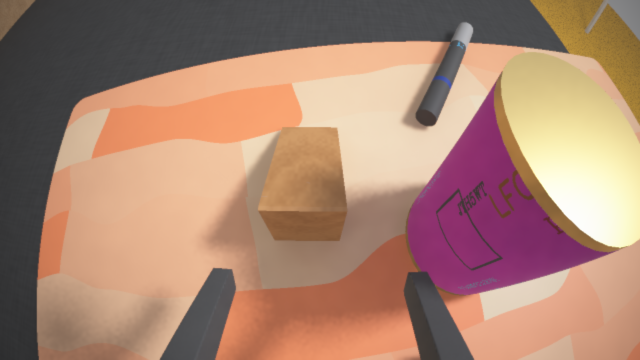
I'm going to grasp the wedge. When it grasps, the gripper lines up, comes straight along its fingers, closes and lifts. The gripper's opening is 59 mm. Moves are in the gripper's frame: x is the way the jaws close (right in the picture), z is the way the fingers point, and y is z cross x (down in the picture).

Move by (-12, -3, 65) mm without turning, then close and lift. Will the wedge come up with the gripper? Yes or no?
Yes

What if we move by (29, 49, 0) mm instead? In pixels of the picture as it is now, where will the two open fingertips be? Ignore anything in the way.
(318, 358) and (444, 350)

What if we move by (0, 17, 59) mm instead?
(266, 226) and (376, 228)

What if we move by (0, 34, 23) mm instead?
(257, 298) and (382, 300)
